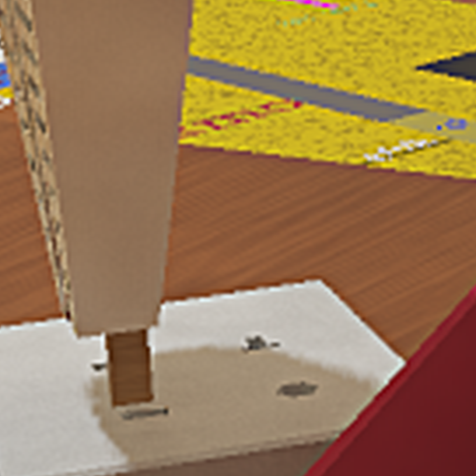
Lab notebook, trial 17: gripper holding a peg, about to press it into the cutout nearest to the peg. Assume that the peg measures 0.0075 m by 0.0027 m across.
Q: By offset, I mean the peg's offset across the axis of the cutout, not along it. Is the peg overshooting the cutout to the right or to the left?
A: left

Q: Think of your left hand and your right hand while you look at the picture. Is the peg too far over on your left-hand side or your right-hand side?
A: It's too far over on the left-hand side.

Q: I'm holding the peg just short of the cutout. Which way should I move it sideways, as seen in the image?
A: Right.

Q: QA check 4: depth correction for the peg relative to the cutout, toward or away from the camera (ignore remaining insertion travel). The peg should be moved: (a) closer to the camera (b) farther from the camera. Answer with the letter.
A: a

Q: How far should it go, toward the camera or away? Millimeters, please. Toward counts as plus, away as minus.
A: +6 mm
